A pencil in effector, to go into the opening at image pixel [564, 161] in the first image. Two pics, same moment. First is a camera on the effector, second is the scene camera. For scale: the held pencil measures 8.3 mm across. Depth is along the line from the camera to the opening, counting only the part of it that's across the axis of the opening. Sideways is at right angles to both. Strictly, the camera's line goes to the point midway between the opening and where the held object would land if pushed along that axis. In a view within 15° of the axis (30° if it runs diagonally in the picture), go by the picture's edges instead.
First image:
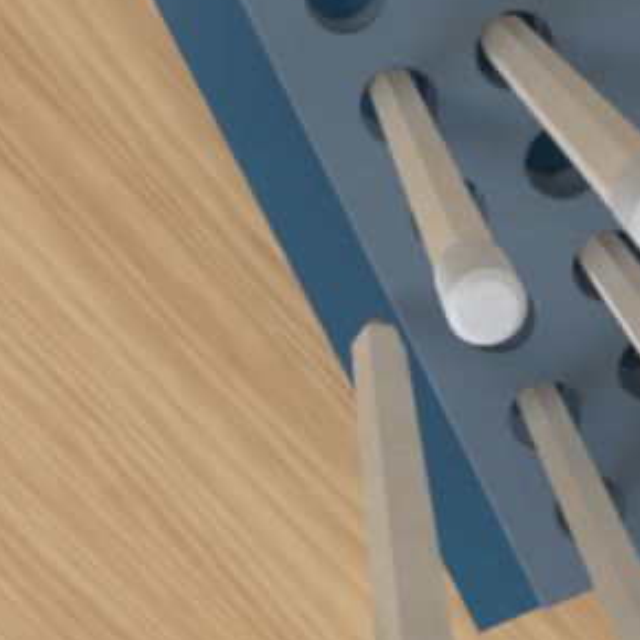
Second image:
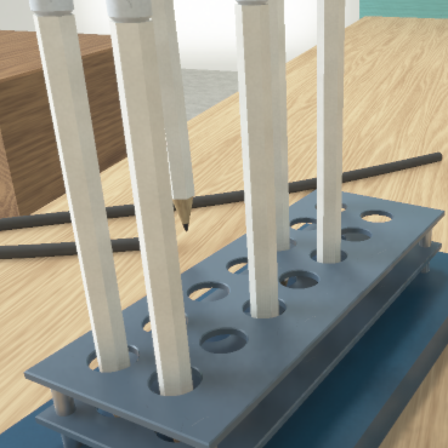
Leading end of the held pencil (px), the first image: [374, 318]
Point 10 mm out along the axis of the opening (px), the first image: [577, 177]
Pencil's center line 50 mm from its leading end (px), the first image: [391, 453]
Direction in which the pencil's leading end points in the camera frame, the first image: [0.03, -0.32, 0.95]
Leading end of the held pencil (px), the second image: [186, 231]
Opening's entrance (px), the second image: [299, 278]
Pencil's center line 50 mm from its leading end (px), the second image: [167, 74]
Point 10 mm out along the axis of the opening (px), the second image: [298, 250]
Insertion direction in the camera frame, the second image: [-0.01, 0.89, 0.46]
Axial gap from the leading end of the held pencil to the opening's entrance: 11.3 mm
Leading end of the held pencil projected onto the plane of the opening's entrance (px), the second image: [189, 261]
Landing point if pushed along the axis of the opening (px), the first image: [369, 294]
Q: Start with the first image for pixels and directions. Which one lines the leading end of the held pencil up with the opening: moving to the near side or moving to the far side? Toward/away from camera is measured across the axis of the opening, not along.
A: Near side
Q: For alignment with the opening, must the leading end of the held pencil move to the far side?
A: No
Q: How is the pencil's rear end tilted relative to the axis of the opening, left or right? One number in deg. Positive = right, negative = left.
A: -1.9
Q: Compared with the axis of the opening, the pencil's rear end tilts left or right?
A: Left
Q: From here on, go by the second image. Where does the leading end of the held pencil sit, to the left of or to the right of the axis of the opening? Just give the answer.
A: Left
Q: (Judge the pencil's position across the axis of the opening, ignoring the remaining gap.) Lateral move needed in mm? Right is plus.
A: 35.4 mm
